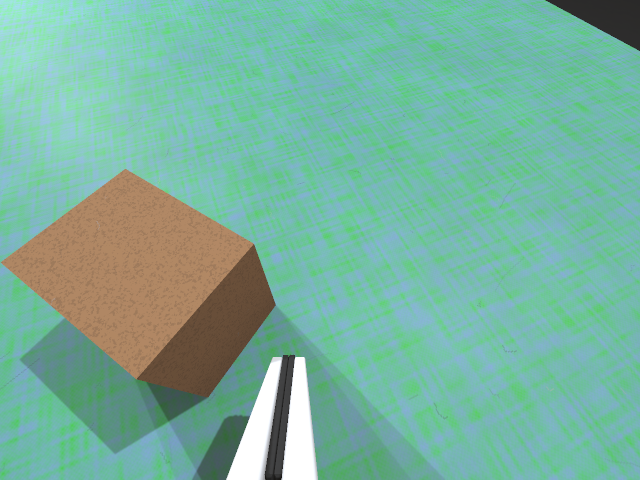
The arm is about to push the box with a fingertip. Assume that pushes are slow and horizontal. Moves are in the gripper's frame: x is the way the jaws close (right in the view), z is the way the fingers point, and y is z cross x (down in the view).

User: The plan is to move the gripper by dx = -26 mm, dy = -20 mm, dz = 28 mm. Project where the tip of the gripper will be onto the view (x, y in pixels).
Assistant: (230, 278)

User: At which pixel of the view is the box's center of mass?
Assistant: (168, 288)

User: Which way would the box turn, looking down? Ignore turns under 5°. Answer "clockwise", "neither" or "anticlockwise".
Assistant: anticlockwise

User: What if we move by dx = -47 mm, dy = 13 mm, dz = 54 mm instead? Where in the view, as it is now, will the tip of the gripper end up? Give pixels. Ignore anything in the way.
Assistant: (209, 308)

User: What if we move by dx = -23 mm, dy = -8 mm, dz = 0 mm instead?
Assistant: (218, 351)
